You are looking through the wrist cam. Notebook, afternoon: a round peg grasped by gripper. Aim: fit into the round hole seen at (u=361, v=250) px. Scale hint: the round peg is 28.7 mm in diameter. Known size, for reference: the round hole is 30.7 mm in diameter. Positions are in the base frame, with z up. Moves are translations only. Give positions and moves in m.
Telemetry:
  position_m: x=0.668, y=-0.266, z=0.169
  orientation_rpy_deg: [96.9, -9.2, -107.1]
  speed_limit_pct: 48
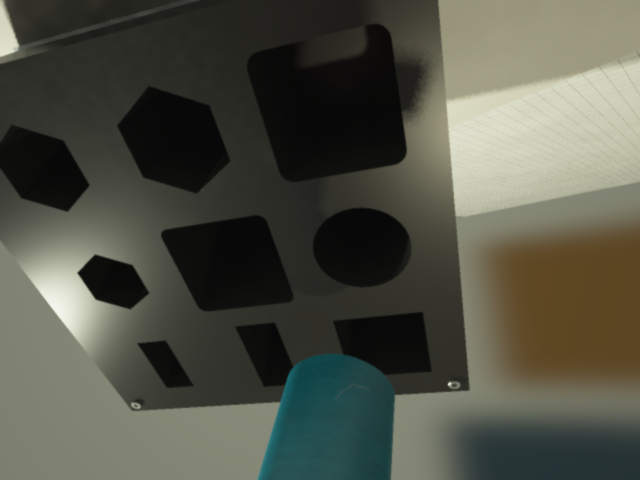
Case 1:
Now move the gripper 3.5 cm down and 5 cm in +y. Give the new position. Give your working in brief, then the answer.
Now at x=0.668, y=-0.266, z=0.169
Move by x=0.000, y=0.050, z=-0.035
x: 0.668 + 0.000 = 0.668
y: -0.266 + 0.050 = -0.216
z: 0.169 - 0.035 = 0.134
=> x=0.668, y=-0.216, z=0.134
